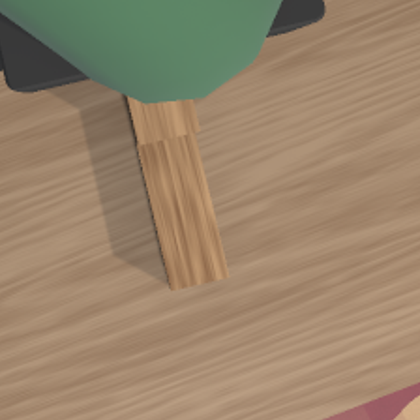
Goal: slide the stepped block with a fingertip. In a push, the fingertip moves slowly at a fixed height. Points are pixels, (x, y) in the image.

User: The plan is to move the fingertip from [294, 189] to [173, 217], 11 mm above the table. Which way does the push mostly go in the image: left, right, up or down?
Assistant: left

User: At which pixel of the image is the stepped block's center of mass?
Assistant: [169, 151]

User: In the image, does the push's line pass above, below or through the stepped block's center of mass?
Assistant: Below it

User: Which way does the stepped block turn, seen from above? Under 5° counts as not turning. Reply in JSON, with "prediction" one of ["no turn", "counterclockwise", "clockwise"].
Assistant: {"prediction": "clockwise"}
